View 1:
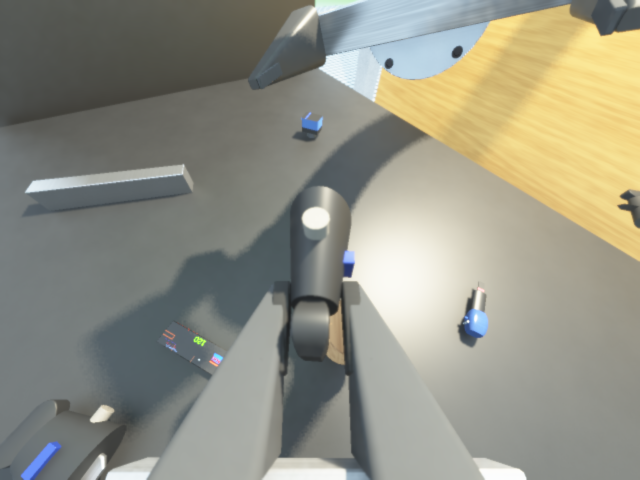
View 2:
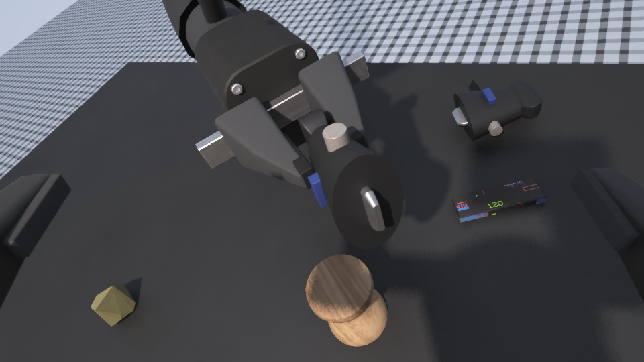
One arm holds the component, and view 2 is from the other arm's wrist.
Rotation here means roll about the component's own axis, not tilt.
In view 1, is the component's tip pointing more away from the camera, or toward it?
Away
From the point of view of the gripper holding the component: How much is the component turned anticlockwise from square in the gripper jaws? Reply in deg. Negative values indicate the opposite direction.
+2.5
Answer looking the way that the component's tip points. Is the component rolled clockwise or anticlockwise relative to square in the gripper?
Anticlockwise
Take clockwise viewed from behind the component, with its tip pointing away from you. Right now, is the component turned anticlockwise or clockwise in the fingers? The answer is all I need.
Anticlockwise
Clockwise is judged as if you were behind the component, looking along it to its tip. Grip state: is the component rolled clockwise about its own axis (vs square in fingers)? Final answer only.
No
